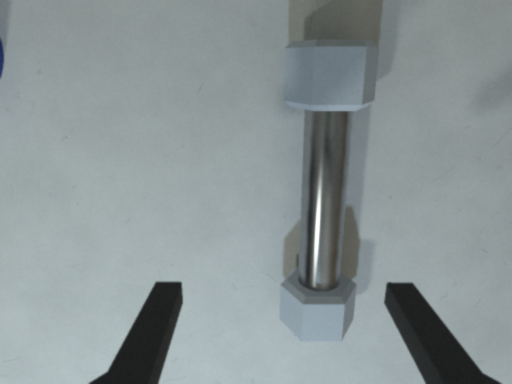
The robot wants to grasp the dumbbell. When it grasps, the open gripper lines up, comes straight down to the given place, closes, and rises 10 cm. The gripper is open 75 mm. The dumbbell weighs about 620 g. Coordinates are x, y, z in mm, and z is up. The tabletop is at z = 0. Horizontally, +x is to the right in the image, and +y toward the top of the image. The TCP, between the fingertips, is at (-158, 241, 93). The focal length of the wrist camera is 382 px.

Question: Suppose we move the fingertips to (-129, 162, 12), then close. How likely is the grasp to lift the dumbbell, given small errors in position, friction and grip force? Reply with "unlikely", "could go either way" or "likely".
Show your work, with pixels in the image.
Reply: Open fingertips: (259, 324) and (376, 325)
Their height above the table: 12 mm
Way in: clear.
Between the pads: nothing. They close 3 mm to the side of it.
Answer: unlikely

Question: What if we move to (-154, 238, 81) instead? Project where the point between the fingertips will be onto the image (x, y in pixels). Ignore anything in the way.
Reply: (291, 280)

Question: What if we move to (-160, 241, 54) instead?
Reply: (273, 244)

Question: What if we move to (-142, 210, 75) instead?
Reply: (314, 328)

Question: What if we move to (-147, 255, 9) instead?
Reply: (293, 185)
